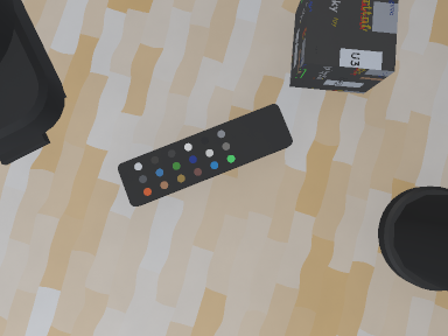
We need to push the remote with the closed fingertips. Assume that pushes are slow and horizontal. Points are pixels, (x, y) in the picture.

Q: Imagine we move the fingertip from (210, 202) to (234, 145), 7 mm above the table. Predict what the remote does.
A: It slides, and turns counterclockwise by about 15° (seen from above).
